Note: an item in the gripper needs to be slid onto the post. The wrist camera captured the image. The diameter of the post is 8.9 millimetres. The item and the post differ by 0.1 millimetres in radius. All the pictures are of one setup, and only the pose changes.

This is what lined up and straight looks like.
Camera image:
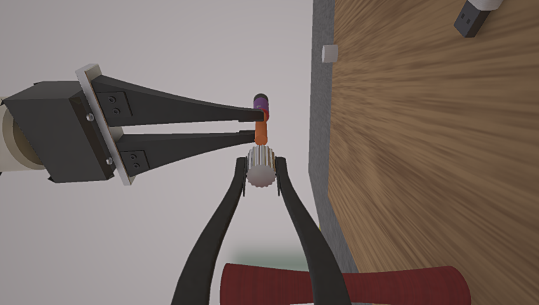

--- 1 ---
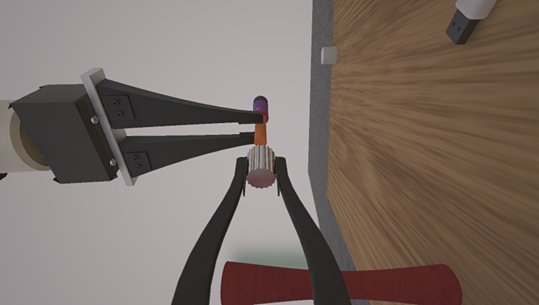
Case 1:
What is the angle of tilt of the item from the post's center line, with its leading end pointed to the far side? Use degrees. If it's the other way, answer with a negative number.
-7
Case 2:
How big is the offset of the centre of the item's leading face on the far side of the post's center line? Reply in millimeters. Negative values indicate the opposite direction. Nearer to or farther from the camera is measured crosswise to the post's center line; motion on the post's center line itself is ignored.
-4
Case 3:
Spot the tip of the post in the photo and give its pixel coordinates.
[260, 142]
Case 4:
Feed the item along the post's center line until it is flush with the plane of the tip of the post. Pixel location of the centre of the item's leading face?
[261, 137]

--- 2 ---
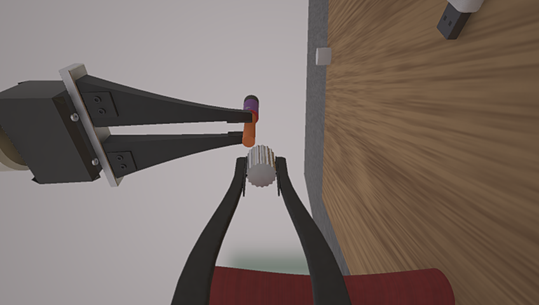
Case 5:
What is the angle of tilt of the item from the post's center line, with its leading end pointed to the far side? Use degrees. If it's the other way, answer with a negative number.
2
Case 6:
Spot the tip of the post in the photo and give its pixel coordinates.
[248, 141]
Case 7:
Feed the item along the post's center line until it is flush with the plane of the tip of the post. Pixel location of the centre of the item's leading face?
[260, 141]
